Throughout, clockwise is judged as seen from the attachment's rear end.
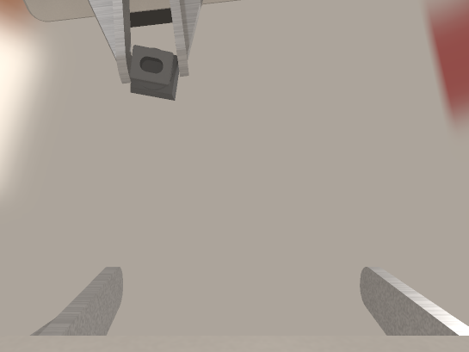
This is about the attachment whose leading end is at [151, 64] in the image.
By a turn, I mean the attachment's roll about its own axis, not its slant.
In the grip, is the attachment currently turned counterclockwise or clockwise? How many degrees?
counterclockwise, 17°
